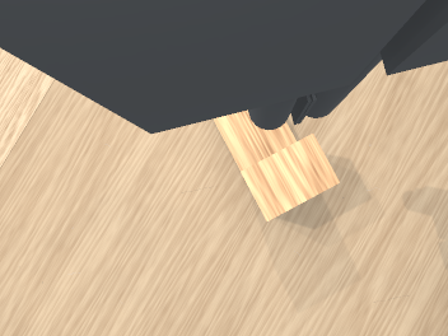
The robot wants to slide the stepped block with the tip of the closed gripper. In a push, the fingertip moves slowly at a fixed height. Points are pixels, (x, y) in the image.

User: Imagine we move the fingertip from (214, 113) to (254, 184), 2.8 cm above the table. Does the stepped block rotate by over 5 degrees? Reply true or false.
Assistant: true

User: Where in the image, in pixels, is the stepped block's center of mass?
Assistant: (277, 167)

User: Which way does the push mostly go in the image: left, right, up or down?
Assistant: down
